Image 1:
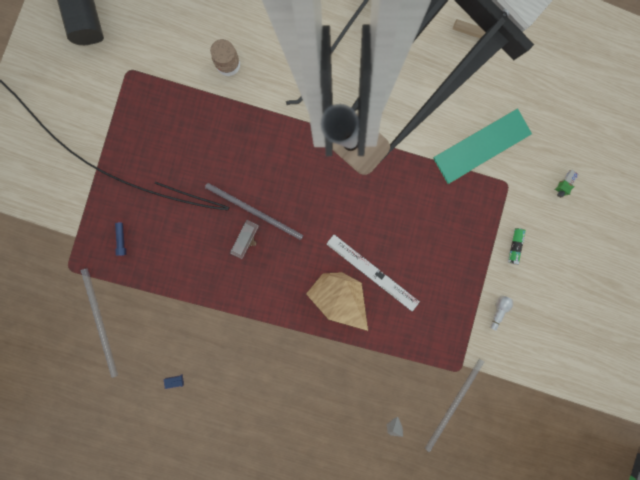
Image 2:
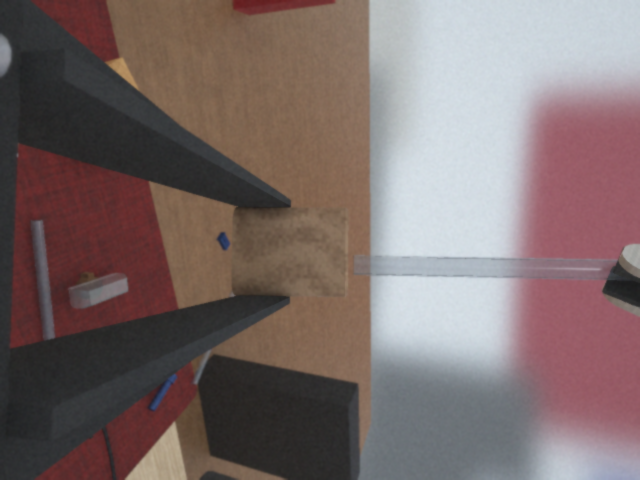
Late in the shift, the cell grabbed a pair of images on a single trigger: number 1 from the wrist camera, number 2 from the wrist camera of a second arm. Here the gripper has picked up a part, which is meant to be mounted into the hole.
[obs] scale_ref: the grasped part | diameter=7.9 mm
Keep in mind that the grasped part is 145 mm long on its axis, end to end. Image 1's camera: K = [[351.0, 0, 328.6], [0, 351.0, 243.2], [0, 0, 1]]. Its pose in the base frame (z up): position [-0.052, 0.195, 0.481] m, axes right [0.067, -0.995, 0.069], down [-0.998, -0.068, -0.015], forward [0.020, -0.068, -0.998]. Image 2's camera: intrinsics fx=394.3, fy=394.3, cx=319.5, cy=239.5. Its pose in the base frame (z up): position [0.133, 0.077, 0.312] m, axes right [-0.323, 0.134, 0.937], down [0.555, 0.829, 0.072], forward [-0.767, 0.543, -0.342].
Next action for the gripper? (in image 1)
It's lined up and straight, so push it straight in.
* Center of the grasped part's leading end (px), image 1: (350, 141)
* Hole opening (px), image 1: (350, 142)
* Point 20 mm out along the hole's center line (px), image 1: (350, 141)
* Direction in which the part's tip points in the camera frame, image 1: [0.08, -0.26, 0.96]
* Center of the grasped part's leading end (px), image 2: (353, 265)
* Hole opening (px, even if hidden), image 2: (347, 263)
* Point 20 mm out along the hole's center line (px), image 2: (398, 264)
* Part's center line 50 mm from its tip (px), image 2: (482, 267)
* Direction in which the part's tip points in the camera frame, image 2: [-1.00, -0.02, 0.05]
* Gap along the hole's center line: 2.5 mm
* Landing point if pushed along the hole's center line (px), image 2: (347, 264)
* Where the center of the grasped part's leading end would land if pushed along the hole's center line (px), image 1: (350, 141)
